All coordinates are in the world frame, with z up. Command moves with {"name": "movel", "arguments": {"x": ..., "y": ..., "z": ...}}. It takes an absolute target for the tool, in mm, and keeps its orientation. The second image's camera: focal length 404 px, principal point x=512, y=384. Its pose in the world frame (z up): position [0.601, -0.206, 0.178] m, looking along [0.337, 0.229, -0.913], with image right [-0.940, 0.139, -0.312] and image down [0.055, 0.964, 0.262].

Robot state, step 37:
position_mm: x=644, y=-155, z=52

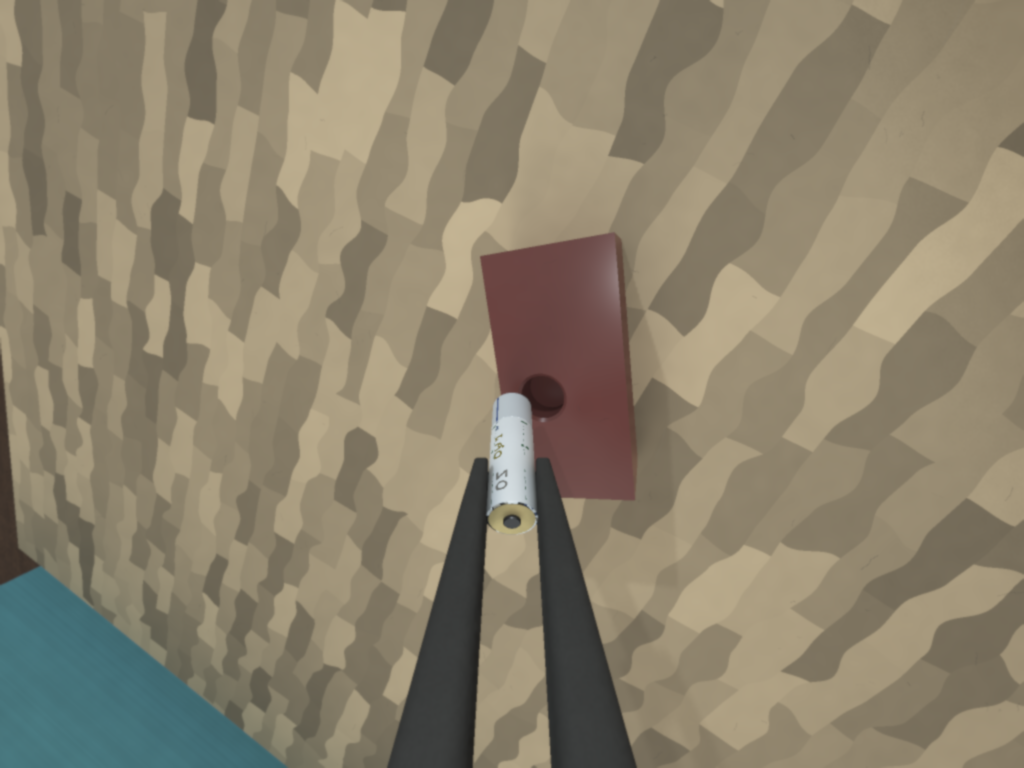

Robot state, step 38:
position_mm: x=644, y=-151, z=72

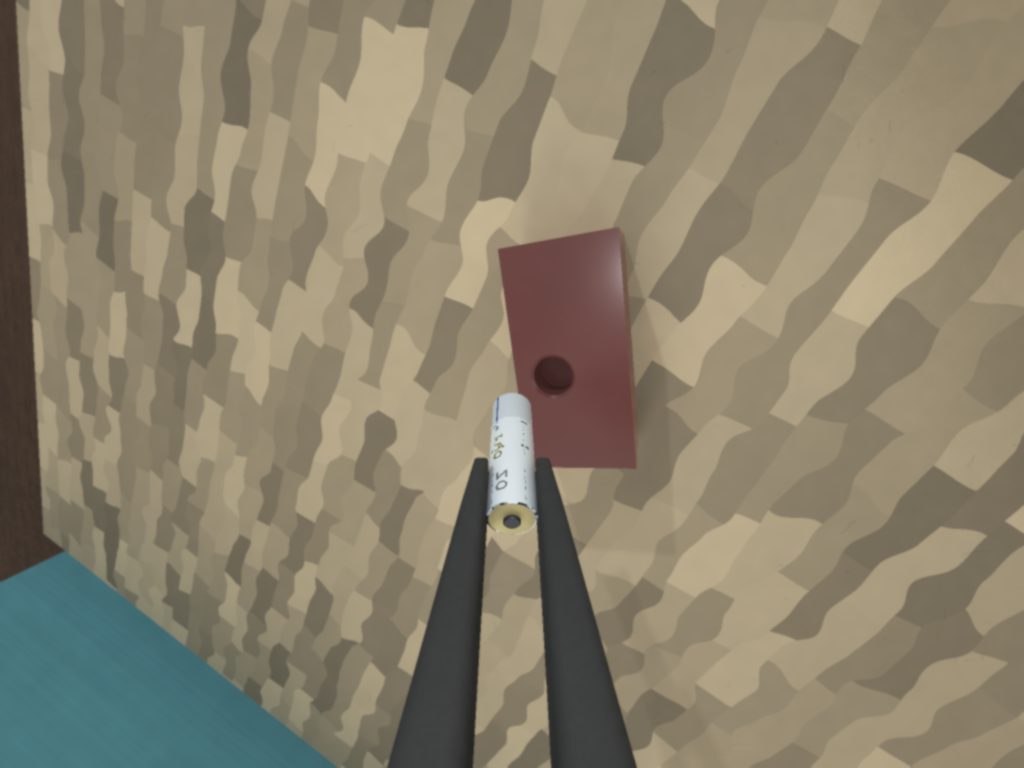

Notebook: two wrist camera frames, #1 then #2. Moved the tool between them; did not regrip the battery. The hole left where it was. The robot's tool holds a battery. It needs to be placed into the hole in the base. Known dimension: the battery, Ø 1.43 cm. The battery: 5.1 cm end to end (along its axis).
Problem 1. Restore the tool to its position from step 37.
{"name": "movel", "arguments": {"x": 644, "y": -155, "z": 52}}
